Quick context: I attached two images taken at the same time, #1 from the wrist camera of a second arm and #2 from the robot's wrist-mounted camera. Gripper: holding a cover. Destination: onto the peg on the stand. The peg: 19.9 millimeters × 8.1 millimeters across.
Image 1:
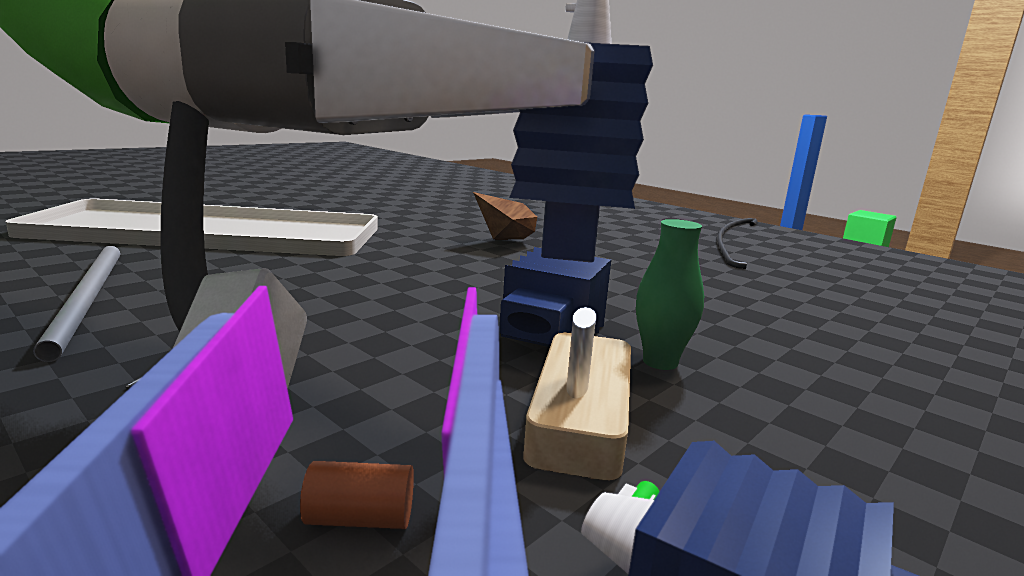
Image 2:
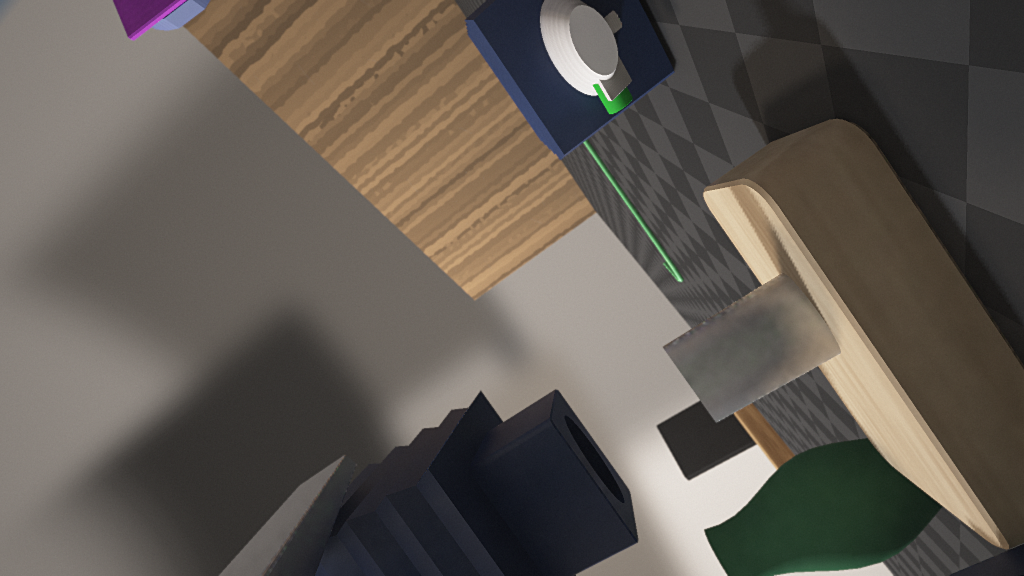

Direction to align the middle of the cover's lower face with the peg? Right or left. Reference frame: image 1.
right
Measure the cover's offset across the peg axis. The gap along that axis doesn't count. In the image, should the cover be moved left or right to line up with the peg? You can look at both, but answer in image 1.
Right
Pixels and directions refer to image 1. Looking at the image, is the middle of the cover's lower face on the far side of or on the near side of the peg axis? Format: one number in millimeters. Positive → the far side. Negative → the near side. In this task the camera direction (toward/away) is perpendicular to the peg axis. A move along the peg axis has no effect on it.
0
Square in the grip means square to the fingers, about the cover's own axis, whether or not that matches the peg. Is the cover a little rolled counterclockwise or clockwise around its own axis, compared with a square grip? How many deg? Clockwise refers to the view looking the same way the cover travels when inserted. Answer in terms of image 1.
counterclockwise, 16°
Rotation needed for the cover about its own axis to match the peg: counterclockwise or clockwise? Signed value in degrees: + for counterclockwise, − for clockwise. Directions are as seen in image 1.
-2
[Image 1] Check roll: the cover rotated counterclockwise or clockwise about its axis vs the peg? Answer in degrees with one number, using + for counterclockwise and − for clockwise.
2
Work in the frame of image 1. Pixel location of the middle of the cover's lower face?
(570, 249)
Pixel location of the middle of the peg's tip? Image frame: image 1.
(584, 317)
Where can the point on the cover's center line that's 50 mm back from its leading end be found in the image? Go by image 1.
(584, 98)
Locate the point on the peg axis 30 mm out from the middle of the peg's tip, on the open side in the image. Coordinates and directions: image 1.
(593, 235)
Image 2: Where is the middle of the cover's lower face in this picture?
(594, 458)
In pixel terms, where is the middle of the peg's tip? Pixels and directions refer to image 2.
(689, 384)
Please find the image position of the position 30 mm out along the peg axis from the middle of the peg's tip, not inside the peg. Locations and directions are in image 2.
(572, 452)
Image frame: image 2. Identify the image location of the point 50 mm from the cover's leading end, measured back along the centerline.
(414, 561)
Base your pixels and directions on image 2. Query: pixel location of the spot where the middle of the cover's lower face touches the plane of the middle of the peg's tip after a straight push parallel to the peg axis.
(698, 398)
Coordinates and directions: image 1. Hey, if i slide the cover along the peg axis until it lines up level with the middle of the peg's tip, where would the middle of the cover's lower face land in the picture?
(564, 314)
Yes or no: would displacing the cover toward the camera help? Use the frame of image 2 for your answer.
No
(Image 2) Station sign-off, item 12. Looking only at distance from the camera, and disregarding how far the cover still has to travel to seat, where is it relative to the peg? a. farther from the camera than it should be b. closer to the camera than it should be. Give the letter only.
b
